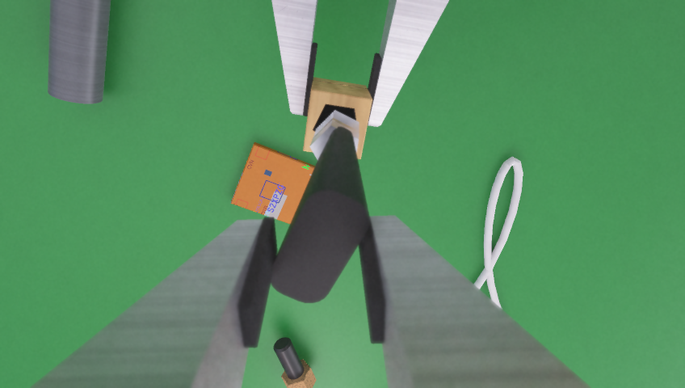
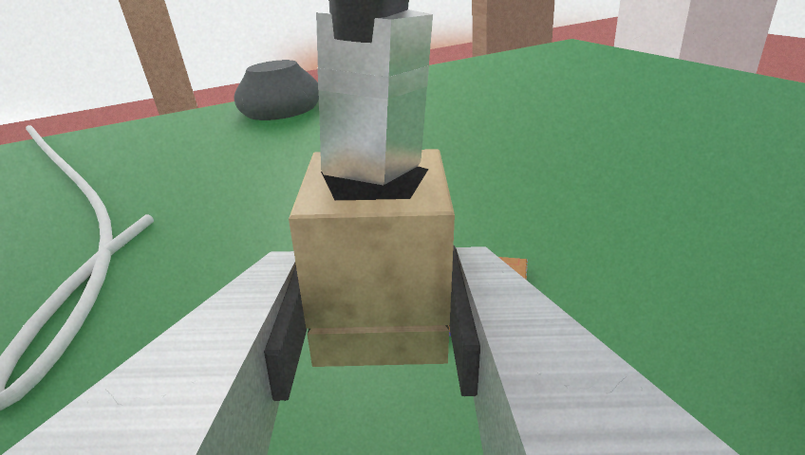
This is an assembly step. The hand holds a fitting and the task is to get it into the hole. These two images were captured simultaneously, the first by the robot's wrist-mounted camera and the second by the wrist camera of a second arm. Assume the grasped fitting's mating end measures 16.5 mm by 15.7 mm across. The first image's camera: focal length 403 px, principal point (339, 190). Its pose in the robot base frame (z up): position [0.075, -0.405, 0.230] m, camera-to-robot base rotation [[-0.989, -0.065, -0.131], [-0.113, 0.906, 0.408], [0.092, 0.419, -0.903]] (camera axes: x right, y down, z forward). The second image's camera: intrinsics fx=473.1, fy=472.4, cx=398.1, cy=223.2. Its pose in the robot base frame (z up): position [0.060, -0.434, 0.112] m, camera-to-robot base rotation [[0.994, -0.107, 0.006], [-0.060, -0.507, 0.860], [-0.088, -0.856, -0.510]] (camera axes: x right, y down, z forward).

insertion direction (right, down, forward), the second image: [0.02, 0.86, 0.51]
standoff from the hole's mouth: 2 mm
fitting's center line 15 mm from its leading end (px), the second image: (369, 70)
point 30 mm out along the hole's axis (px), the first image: (338, 151)

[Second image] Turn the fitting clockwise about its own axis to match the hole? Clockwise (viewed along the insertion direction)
no
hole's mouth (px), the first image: (336, 125)

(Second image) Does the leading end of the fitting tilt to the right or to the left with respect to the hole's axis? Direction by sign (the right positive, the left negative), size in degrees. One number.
-4

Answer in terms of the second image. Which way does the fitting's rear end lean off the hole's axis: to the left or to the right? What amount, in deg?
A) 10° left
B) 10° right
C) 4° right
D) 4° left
C
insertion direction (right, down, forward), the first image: [-0.02, -0.41, 0.91]
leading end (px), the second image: (367, 164)
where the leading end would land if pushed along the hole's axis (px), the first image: (338, 130)
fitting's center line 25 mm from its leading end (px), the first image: (335, 152)

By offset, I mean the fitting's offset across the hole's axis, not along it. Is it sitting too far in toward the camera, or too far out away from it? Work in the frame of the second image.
Too far out away from it

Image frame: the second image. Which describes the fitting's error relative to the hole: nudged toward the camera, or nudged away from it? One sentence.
It's nudged away from the camera.
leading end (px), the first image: (338, 131)
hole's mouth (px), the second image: (374, 177)

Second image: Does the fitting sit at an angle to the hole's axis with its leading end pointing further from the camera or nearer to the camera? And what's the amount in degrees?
0°
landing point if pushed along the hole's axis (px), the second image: (368, 173)

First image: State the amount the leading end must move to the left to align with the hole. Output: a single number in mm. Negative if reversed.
1

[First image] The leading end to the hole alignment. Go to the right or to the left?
left
